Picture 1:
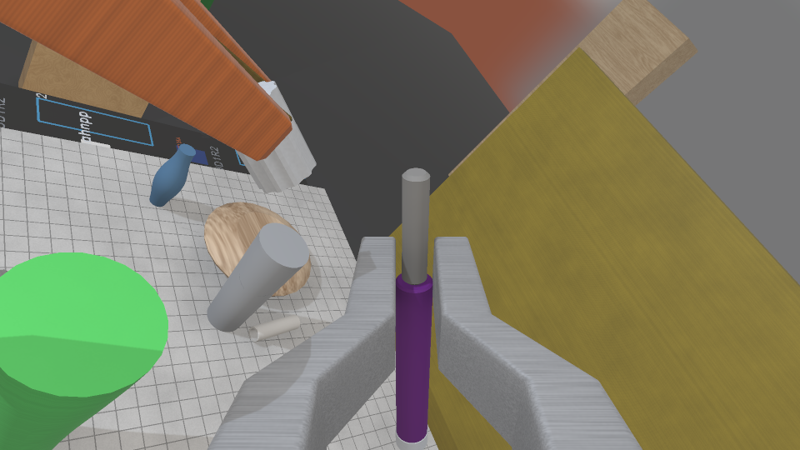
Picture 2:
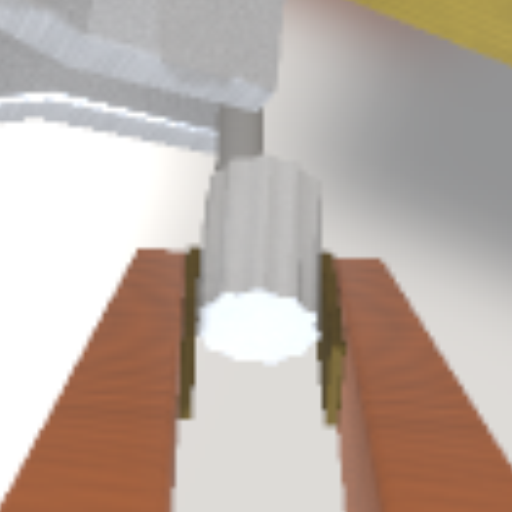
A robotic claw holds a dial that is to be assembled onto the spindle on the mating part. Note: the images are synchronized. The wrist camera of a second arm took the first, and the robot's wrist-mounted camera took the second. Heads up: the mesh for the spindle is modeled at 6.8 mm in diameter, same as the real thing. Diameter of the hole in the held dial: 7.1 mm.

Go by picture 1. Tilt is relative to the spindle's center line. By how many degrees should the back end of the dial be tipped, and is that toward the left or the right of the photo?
19°, toward the right.
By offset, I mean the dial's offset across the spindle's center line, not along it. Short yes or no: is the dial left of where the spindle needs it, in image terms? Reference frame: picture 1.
Yes
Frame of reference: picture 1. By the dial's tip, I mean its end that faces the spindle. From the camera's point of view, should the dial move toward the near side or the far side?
Toward the far side.
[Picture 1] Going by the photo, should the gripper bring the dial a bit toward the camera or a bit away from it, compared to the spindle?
A bit away from the camera, 3.9 mm.
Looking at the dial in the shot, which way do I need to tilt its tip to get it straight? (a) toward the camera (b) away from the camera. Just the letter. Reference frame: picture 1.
a
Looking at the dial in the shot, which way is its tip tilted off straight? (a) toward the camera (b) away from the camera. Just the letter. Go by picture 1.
b
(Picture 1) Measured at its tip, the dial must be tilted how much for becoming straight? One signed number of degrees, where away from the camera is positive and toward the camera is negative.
-6°
